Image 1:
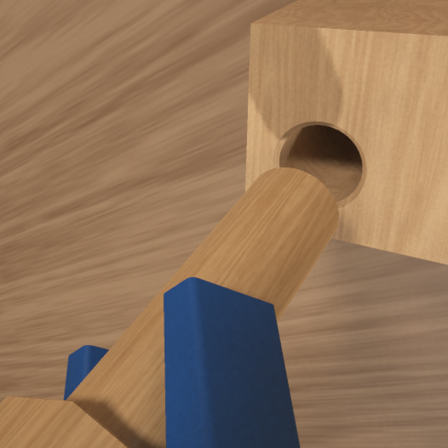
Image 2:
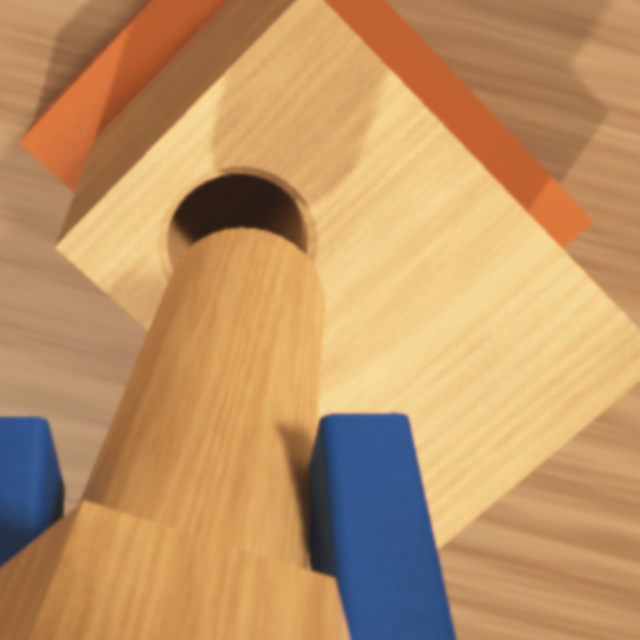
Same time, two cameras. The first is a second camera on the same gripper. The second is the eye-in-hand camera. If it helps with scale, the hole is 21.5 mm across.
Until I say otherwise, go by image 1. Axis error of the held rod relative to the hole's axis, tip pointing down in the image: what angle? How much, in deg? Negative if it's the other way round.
-9
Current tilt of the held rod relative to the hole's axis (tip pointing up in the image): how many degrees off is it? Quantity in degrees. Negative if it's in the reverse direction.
+9
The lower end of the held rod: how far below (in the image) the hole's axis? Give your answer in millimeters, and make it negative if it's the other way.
+1.2
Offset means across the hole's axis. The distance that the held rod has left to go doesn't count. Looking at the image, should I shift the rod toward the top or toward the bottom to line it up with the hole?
Shift it toward the top of the image.
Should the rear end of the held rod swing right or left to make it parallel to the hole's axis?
Right
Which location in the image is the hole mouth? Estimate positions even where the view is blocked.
x=317, y=167
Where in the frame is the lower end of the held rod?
x=293, y=208
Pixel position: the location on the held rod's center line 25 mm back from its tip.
x=243, y=275
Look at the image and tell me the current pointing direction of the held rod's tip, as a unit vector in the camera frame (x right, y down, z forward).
[0.54, -0.58, 0.61]
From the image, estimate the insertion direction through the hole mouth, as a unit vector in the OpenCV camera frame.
[0.50, -0.47, 0.73]
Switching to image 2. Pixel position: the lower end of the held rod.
x=245, y=303
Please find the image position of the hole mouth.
x=237, y=245
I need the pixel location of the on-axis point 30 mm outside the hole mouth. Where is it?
x=249, y=313
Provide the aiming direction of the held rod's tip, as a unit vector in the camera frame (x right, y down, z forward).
[0.14, -0.39, 0.91]
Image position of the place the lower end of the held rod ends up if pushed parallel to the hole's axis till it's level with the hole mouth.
x=237, y=255
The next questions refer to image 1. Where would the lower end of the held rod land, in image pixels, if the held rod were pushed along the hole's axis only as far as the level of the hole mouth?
x=321, y=173
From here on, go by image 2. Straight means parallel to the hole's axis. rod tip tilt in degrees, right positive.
9
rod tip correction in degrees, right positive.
-9
